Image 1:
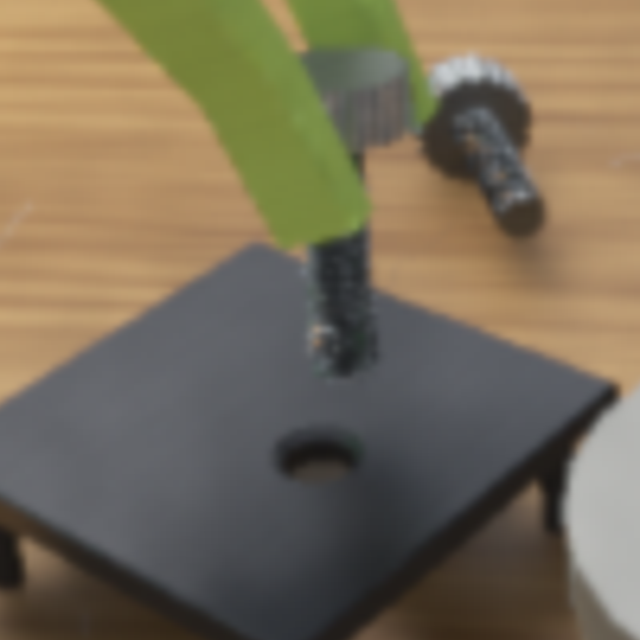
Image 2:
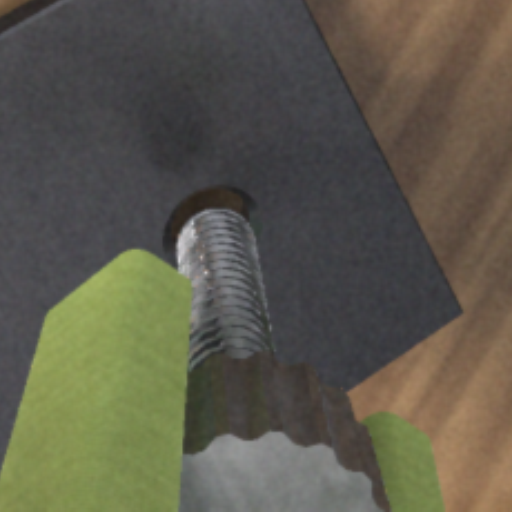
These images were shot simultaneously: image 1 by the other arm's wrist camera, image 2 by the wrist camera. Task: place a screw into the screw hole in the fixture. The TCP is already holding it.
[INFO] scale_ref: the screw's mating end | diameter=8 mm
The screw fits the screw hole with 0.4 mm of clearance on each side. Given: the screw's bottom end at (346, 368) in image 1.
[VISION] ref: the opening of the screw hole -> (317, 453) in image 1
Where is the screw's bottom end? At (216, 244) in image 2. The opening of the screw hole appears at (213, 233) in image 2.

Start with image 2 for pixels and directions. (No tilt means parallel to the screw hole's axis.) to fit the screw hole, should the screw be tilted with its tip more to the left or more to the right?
left

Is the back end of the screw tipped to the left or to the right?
left

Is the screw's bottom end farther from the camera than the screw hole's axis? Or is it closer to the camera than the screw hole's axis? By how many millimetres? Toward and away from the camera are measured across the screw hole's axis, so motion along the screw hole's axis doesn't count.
5 mm closer

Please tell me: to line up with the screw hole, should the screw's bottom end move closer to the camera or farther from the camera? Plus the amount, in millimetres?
5 mm farther

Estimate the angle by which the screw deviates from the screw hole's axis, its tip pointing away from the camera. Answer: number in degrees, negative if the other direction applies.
7
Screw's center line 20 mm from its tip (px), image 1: (334, 205)
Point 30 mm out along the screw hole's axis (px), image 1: (294, 230)
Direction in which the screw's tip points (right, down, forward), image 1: [0.07, 0.97, 0.24]
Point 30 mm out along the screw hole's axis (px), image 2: (295, 470)
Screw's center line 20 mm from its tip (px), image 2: (230, 392)
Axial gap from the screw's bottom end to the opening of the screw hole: 9 mm
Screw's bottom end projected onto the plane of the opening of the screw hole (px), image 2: (197, 190)
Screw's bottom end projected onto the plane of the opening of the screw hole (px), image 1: (352, 433)
